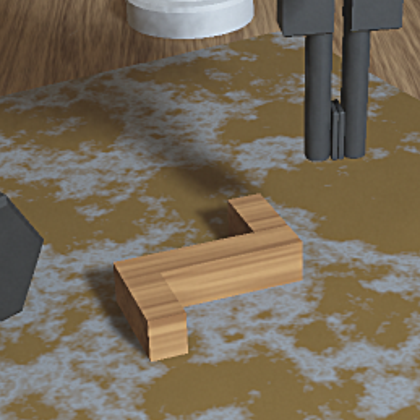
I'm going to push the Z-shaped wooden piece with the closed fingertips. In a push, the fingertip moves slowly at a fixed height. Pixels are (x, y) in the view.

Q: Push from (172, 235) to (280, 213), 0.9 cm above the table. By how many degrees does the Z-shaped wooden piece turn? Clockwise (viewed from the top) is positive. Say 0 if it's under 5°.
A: 27
